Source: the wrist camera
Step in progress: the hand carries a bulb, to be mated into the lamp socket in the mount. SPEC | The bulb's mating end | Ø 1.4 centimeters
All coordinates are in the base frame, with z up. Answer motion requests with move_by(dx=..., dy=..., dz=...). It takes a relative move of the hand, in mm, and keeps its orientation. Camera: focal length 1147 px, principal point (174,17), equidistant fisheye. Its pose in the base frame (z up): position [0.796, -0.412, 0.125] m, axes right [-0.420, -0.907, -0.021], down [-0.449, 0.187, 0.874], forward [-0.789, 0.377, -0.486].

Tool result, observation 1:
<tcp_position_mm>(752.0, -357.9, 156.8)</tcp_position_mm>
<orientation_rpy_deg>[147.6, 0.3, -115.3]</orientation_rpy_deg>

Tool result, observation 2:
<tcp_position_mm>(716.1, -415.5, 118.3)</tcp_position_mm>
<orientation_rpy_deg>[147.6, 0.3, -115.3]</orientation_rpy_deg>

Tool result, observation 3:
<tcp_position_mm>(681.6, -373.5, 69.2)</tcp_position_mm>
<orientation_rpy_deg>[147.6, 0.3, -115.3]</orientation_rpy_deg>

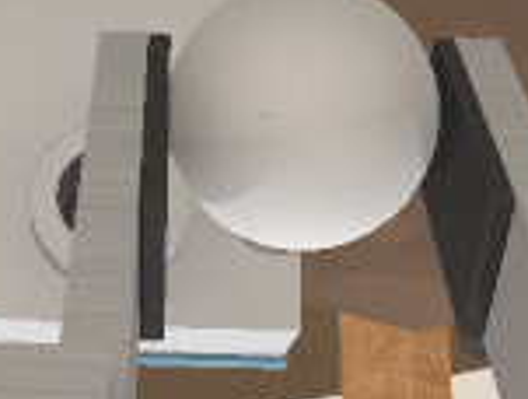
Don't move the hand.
move_by(dx=0.0, dy=0.0, dz=0.0)
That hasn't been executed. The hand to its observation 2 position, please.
move_by(dx=34.5, dy=-42.0, dz=49.1)
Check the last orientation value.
[147.6, 0.3, -115.3]
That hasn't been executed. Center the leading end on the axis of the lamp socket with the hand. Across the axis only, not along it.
move_by(dx=10.9, dy=19.6, dz=-3.6)
